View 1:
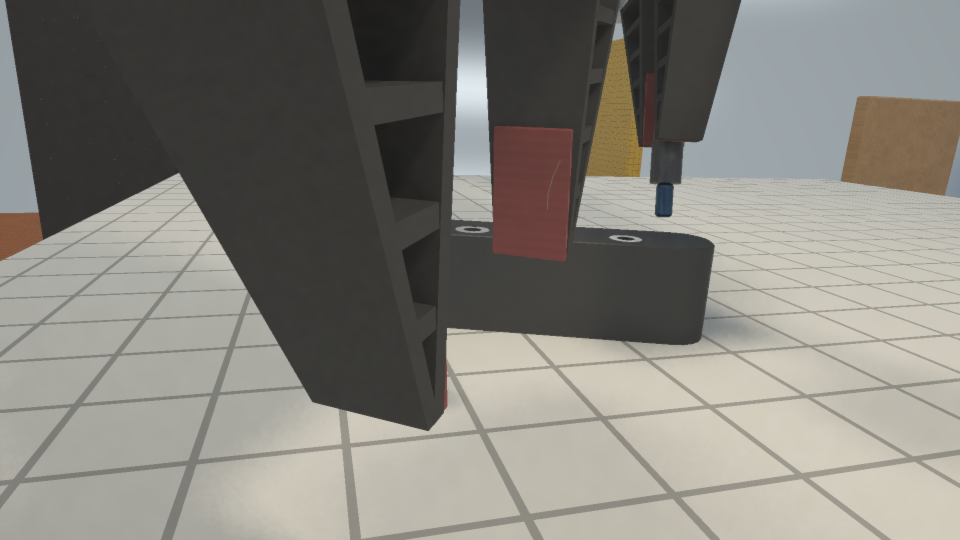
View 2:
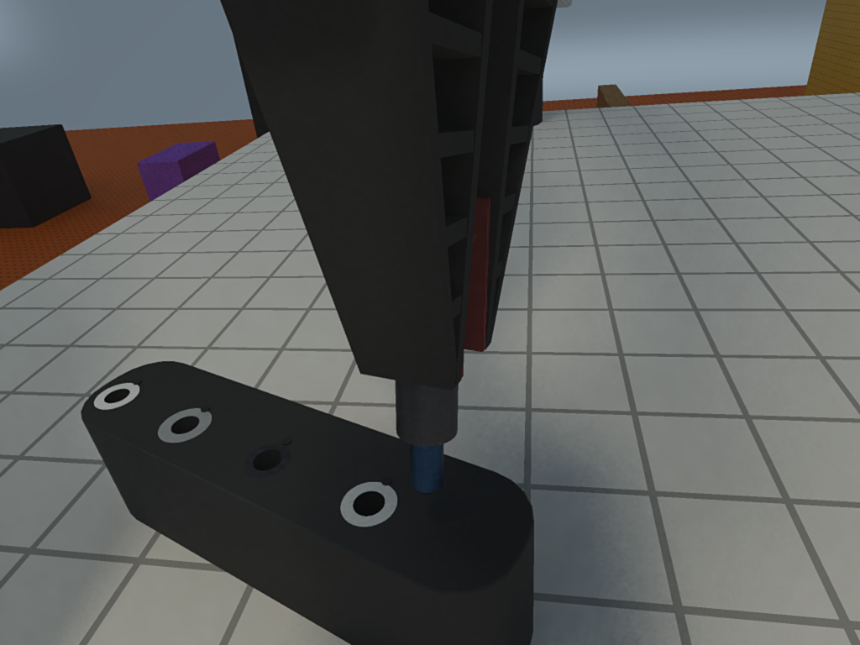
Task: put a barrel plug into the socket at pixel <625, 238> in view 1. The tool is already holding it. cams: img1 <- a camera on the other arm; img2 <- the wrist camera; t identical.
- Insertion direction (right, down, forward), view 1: [-0.04, 0.96, 0.26]
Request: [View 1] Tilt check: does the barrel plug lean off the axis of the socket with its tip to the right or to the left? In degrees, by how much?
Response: Right, 3 deg
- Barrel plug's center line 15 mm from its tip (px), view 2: [426, 407]
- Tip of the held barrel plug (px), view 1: [663, 217]
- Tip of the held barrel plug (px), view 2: [427, 487]
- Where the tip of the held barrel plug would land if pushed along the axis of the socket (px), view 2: [430, 517]
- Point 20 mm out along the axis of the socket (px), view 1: [632, 177]
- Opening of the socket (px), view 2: [369, 503]
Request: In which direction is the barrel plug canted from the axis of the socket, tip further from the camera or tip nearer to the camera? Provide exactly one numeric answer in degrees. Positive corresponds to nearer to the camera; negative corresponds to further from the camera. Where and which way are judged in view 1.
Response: 11
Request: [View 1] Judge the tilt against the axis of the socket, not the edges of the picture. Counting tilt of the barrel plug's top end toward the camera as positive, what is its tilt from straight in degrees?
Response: -11°
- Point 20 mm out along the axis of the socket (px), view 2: [351, 418]
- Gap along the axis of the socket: 7 mm
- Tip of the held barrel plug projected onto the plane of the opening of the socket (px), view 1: [660, 239]
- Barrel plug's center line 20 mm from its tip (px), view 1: [666, 155]
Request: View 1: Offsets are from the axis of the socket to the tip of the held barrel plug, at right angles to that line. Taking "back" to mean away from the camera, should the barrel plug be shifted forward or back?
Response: forward
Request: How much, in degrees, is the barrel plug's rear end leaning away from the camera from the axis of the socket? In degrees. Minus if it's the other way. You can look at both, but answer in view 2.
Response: 10
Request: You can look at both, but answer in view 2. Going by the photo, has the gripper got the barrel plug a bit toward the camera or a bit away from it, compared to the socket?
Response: A bit toward the camera, 6 mm.
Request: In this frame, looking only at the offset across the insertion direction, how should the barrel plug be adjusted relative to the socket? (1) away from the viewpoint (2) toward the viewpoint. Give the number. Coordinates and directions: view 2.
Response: 1
